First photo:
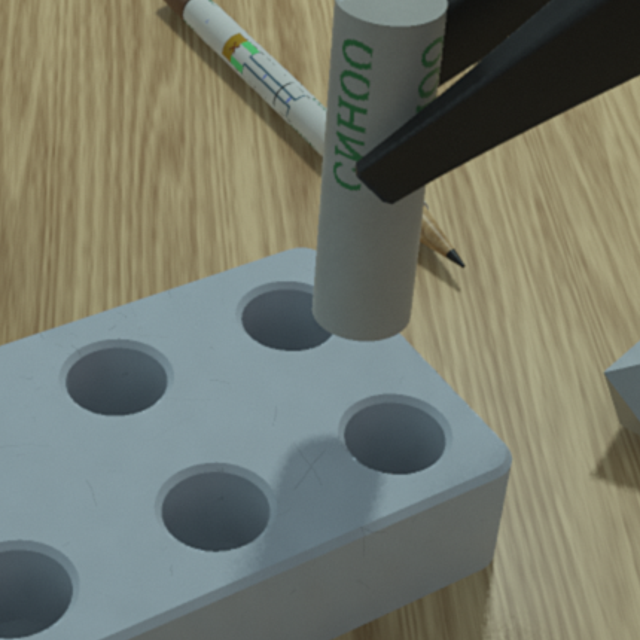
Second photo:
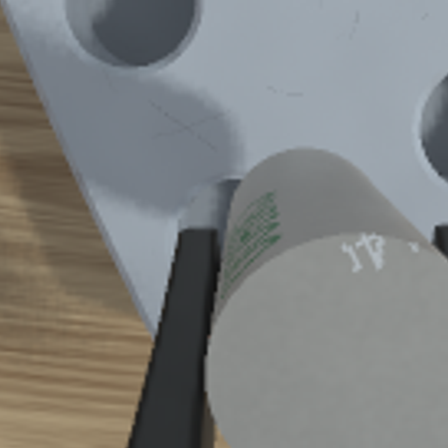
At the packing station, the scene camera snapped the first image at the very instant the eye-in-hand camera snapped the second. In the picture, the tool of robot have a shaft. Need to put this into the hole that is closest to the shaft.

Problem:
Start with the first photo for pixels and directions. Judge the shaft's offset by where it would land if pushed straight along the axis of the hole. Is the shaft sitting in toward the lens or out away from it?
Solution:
out
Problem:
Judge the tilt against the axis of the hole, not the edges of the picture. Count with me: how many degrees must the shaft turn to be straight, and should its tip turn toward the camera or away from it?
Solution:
3 degrees, away from the camera.
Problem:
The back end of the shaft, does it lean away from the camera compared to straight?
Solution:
Yes
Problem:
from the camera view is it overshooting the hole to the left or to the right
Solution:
to the left
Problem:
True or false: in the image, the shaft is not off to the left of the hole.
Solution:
False
